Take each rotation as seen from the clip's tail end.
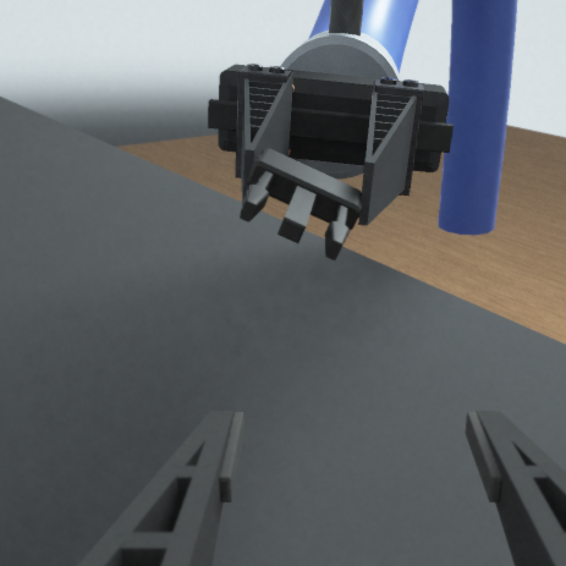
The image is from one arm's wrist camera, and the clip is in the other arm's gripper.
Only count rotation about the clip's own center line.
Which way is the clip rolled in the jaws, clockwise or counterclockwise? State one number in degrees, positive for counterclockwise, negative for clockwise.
19

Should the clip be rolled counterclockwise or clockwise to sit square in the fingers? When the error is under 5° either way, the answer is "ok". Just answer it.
clockwise
